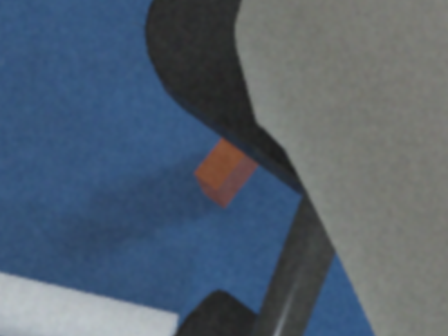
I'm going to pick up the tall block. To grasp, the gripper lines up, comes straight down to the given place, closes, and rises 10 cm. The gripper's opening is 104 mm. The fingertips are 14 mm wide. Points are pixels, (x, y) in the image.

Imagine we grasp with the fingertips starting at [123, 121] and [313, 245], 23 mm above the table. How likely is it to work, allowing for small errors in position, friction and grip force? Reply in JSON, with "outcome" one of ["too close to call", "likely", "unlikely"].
{"outcome": "likely"}
